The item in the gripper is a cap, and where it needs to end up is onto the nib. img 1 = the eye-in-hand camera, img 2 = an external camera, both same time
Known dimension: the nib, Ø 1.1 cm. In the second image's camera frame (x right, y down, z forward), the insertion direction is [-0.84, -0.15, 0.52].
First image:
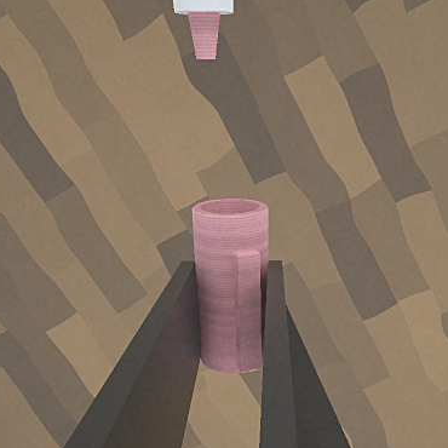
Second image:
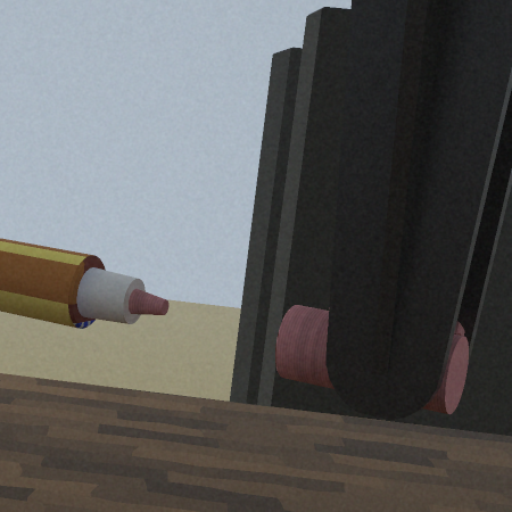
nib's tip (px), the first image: x=206, y=59
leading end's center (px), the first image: x=230, y=206
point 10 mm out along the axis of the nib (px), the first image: x=208, y=118
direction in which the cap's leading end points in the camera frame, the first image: [0.00, -0.92, -0.39]
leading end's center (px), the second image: x=289, y=341
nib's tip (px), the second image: x=165, y=307
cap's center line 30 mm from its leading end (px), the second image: x=437, y=371
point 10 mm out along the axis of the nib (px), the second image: x=208, y=316
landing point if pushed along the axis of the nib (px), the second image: x=170, y=316
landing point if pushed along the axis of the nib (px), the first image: x=225, y=59

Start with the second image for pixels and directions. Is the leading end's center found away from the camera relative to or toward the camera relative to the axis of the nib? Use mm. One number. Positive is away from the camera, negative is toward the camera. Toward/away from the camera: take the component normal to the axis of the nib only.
4

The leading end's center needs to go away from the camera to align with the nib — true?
no

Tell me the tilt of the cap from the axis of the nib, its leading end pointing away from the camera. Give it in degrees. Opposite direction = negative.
0

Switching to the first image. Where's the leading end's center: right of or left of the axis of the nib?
right

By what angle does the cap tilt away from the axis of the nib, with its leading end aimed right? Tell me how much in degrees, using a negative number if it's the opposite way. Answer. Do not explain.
0

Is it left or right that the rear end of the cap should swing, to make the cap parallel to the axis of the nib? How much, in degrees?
0°
